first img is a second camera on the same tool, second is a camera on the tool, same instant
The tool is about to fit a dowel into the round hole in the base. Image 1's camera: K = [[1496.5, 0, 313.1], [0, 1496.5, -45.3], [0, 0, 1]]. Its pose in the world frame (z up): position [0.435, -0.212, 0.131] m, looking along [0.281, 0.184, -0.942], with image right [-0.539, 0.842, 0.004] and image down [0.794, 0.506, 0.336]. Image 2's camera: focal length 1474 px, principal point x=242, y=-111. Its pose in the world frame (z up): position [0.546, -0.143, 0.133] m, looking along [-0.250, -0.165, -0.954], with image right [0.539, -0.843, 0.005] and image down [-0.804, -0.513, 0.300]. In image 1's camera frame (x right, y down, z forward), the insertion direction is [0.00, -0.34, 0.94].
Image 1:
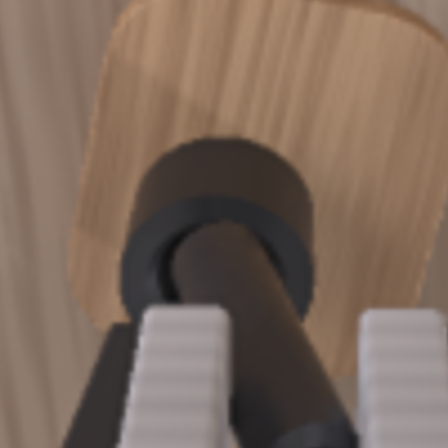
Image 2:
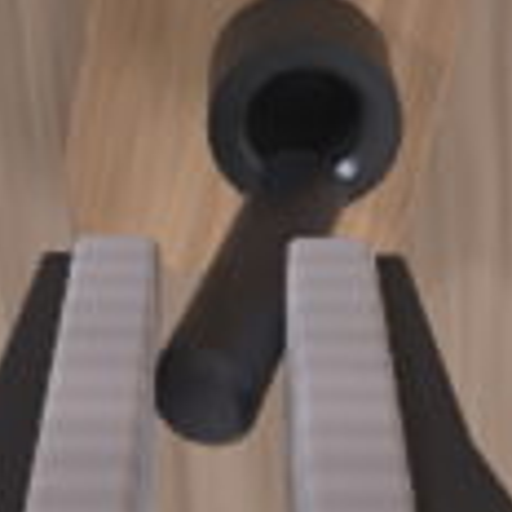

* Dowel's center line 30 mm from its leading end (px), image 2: x=202, y=398

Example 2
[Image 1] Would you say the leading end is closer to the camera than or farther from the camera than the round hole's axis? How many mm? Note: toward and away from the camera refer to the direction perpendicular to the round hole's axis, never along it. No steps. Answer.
Closer, 4.1 mm

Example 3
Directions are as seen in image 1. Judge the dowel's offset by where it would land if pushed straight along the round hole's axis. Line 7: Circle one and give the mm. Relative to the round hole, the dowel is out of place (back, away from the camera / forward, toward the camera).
Forward, toward the camera, 4.1 mm
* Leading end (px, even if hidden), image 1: x=215, y=258
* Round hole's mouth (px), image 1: x=216, y=282
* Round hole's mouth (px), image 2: x=305, y=127
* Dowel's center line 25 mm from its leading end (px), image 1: x=293, y=431
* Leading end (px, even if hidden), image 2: x=303, y=185
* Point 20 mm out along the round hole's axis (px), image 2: x=317, y=248
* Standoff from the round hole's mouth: 2.8 mm

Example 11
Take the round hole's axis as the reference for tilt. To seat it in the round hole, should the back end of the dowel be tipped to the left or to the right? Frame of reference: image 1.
left

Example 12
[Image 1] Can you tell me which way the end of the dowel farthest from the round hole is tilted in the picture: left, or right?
Right

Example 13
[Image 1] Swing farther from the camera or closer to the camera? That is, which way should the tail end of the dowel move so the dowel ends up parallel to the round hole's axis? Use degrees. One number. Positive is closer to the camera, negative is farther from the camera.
-3

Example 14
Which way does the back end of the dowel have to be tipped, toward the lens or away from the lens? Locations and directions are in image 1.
Away from the lens
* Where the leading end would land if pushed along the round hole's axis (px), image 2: x=302, y=169
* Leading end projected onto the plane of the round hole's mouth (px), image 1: x=217, y=241
